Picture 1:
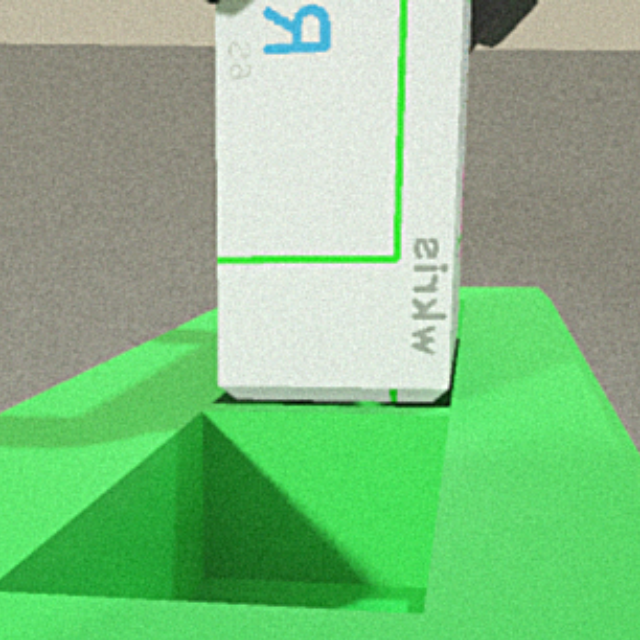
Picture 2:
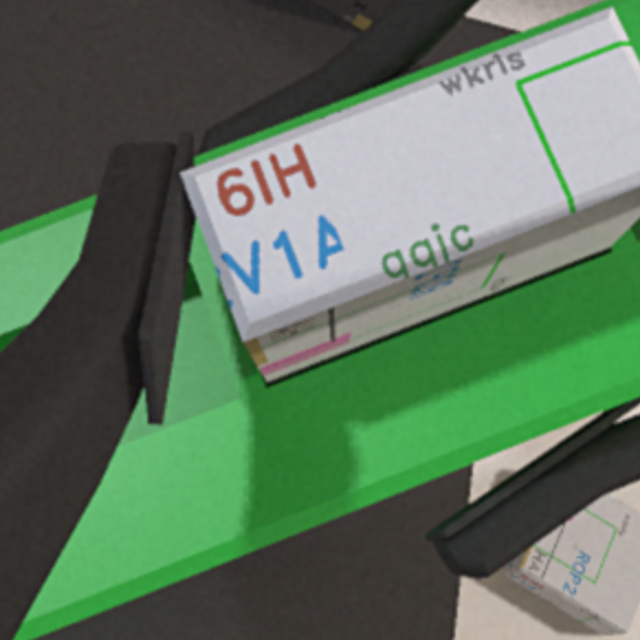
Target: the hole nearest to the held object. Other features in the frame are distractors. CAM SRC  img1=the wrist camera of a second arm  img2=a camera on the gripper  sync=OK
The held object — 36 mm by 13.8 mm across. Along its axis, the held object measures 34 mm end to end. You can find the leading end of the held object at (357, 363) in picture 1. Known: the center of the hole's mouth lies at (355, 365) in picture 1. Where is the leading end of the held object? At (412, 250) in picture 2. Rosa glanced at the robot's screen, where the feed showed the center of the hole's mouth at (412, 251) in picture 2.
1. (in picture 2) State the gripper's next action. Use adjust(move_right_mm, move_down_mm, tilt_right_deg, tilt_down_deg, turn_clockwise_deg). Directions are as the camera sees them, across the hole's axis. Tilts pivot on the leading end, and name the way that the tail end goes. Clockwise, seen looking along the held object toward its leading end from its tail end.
adjust(0.0, 0.1, 0, 0, 0)
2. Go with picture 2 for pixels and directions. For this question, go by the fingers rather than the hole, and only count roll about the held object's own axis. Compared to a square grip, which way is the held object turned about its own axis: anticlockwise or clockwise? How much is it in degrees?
anticlockwise, 21 degrees
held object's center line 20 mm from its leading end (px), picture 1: (363, 73)
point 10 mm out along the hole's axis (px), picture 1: (358, 225)
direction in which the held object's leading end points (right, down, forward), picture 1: [0.02, 0.96, 0.27]
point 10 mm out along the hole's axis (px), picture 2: (417, 232)
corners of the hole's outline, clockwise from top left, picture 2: (214, 251), (552, 120), (613, 252), (265, 388)
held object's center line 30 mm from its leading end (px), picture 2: (430, 179)
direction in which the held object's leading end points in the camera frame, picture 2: [0.05, 0.27, 0.96]
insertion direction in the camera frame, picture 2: [0.05, 0.27, 0.96]
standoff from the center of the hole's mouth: 0.2 mm
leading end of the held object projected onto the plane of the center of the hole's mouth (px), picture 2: (412, 250)
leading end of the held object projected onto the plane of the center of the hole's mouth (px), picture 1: (357, 365)
